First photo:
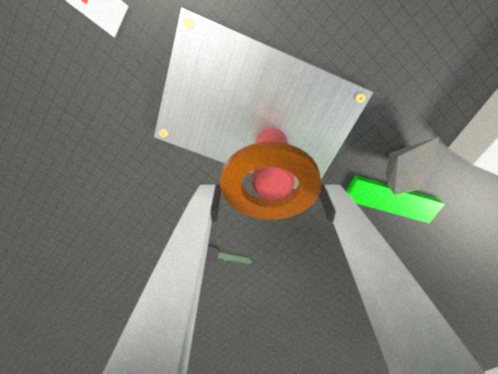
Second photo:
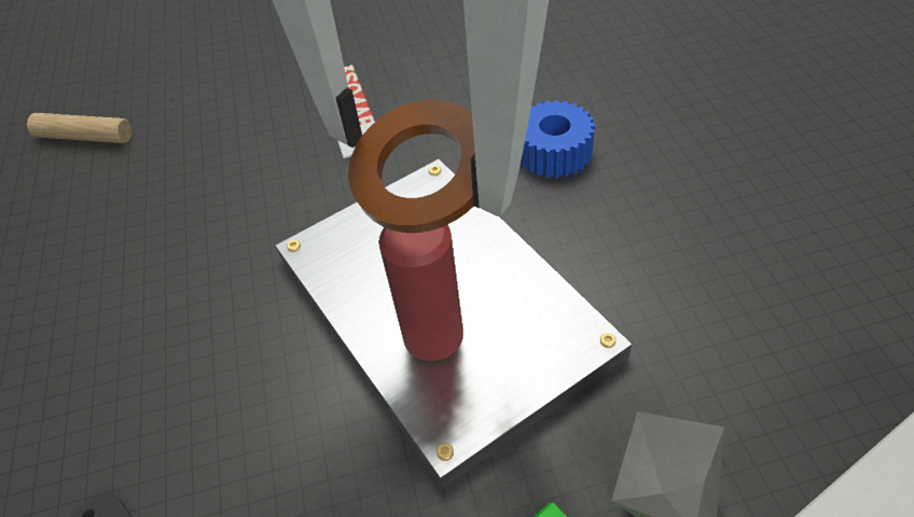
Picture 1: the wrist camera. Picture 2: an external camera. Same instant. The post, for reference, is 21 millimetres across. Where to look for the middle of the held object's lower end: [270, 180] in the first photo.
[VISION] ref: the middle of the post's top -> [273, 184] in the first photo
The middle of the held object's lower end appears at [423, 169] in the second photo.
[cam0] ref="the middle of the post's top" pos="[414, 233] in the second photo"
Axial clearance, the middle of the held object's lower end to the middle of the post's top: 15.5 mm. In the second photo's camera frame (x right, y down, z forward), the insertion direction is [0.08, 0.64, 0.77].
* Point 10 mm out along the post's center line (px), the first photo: [273, 195]
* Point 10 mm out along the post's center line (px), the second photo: [409, 209]
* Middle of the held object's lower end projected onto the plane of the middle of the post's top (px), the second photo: [429, 207]
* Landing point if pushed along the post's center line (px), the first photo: [269, 164]
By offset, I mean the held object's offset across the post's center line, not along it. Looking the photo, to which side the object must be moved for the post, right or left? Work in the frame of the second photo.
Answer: Left
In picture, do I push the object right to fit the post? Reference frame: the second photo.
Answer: No
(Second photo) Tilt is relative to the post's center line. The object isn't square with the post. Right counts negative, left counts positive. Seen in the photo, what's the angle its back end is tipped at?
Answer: 11°
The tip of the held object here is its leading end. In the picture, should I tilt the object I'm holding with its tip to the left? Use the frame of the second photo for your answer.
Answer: Yes
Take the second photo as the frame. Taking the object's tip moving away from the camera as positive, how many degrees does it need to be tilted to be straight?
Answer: -11°
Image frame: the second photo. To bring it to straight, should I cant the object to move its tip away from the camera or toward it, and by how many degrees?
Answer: Tip toward the camera, 11°
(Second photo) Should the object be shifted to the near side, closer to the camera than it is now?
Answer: Yes
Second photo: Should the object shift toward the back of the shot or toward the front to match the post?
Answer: Toward the front
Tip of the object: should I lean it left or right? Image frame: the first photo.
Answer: Left.
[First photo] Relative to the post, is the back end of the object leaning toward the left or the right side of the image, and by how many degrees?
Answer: Toward the left side, 2 degrees
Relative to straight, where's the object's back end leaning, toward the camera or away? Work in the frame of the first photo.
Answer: It's leaning away from the camera.
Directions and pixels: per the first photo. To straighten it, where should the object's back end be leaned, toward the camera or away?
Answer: It should be leaned toward the camera.
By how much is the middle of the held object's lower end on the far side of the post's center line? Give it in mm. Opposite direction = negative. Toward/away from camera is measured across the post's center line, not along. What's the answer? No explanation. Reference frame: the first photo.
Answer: -10.5
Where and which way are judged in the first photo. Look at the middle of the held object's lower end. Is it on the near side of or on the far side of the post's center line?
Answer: Near side
